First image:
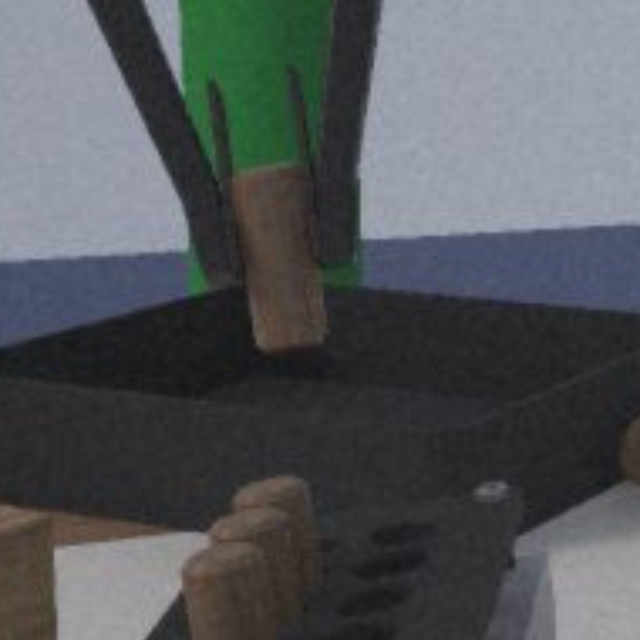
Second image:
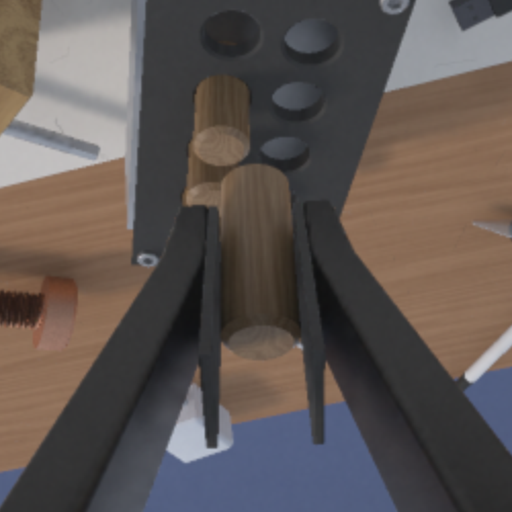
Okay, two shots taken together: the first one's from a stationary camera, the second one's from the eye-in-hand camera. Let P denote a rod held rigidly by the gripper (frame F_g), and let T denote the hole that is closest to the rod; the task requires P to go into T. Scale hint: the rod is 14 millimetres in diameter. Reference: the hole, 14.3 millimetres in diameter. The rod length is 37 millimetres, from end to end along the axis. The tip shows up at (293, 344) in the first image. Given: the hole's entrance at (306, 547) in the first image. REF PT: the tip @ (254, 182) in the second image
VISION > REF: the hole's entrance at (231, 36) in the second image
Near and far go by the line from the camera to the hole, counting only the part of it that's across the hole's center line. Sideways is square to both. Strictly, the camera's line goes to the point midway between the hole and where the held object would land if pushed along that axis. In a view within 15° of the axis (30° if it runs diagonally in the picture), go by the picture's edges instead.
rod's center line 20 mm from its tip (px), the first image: (277, 248)
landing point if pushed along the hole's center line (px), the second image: (250, 52)
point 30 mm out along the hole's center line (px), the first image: (282, 408)
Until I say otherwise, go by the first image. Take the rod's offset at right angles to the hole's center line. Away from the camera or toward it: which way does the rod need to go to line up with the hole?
away
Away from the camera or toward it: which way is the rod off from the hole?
toward
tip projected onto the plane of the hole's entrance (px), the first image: (328, 549)
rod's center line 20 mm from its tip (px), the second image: (257, 262)
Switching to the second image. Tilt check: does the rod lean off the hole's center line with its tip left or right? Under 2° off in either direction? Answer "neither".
neither
